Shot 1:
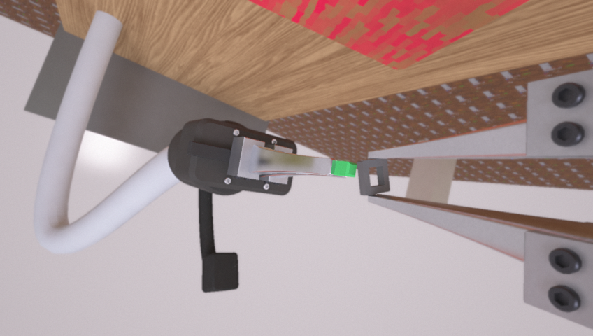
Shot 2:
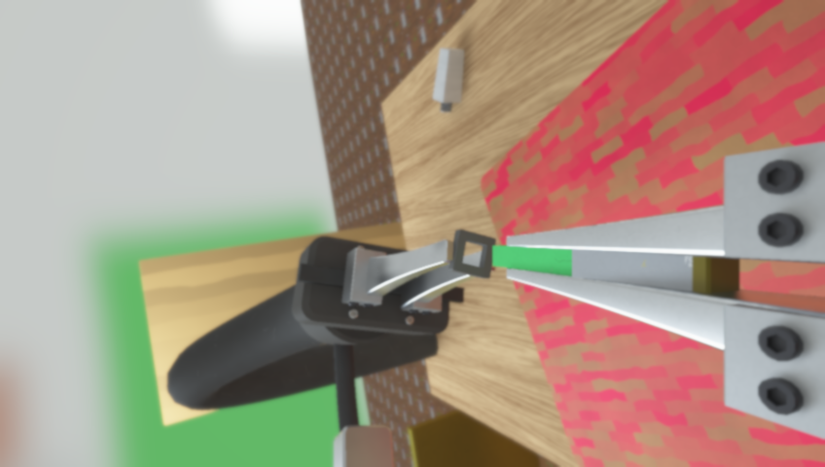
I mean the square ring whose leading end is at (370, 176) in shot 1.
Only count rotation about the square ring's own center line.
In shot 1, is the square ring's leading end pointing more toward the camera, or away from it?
Away
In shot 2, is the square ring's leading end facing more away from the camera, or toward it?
Toward
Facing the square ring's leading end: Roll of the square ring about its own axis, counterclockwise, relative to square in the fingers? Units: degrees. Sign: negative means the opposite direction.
-4.3
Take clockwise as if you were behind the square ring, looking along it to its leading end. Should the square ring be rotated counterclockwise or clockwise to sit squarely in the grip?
Clockwise
